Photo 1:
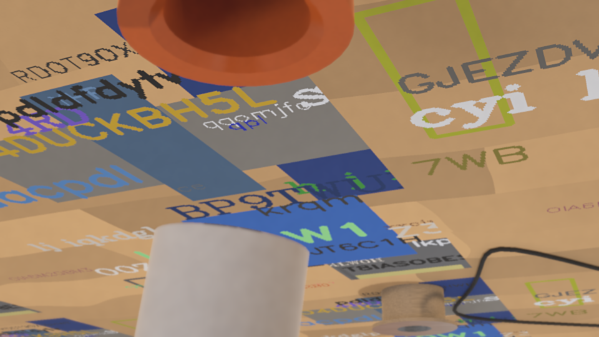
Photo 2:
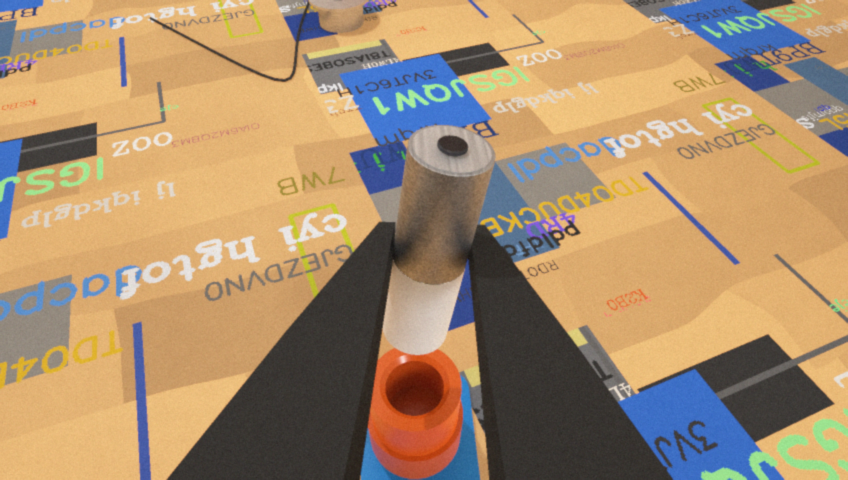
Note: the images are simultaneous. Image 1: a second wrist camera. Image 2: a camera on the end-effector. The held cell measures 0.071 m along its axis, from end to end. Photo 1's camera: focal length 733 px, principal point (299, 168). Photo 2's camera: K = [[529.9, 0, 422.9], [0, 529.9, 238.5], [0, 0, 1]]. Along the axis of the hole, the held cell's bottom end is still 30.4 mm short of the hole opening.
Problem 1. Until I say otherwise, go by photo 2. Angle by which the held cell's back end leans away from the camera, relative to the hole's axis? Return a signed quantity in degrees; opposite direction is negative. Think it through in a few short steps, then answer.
Tip at (414, 328)
50 mm back along its center line: (438, 212)
If it were straight, that would be at (413, 222)
The difference has a component of 11.8 px farther from the camera
At about 2.81 px/mm, that's 11.8 / 2.81 = 4.2 mm
Its back end leans asin(4.2 / 50) = 5° that way, so its tip points closer to the camera
Answer: 5

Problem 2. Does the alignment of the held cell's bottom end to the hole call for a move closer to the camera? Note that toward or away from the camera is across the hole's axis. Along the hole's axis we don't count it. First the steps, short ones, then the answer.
Photo 2: tip at (414, 328), hole at (414, 384)
Photo 1: tip at (232, 240), hole at (237, 29)
Let g be the gap along the axis, d the offset away from photo 2's camera, and s the offset to the right in photo 2
s ≈ 0.2 mm
In photo 2 it looks 17.8 mm out along the axis: 0.44 g + 0.9 d = 17.8
In photo 1 it looks 28.1 mm out along the axis: 0.84 g + 0.54 d + 0.08 s = 28.1
Solving: g = 30.2 mm, d = 5.0 mm
Answer: yes
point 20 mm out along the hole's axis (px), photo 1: (232, 155)
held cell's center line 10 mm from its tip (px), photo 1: (221, 314)
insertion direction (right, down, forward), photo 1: [0.00, -0.92, 0.38]
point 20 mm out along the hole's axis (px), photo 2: (414, 357)
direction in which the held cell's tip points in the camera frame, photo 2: [-0.14, 0.72, 0.68]
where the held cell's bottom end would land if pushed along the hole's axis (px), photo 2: (415, 372)
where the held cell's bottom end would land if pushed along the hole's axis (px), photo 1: (239, 47)

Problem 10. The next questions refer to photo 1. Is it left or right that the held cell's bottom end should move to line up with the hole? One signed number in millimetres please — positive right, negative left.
-0.5

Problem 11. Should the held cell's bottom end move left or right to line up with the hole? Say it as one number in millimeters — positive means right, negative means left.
-0.5
